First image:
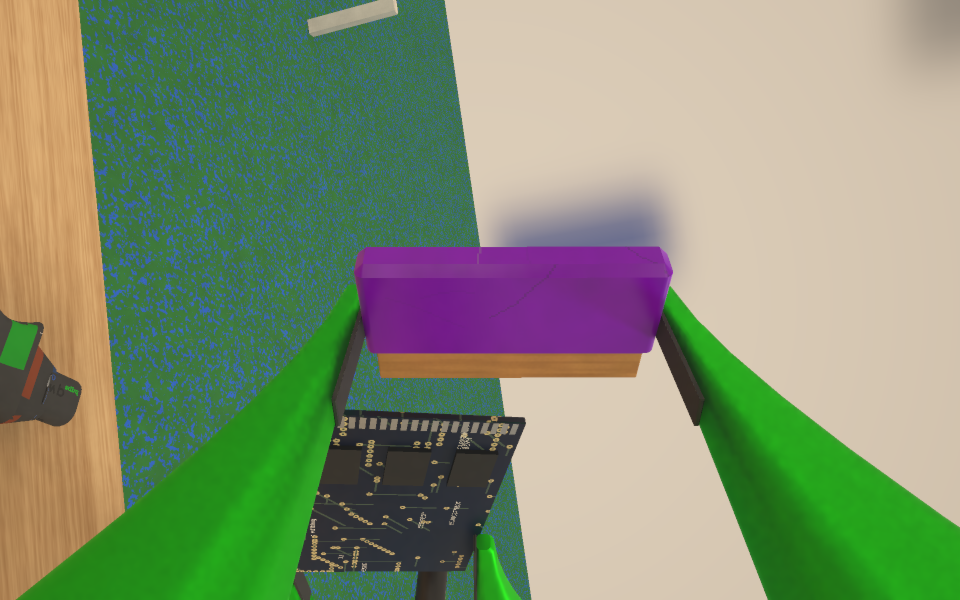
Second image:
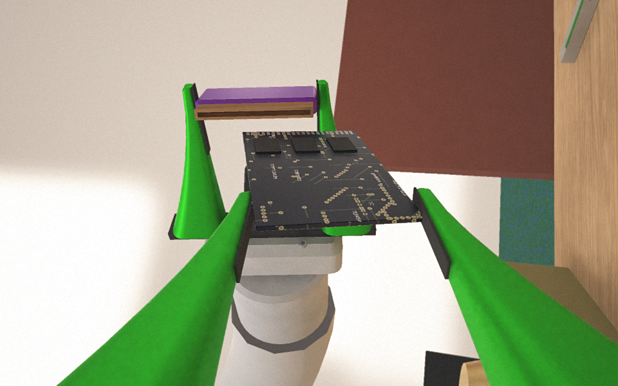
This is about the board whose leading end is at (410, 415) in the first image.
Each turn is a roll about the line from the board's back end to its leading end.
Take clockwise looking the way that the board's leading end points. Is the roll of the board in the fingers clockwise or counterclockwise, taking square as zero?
clockwise

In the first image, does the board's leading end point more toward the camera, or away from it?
toward
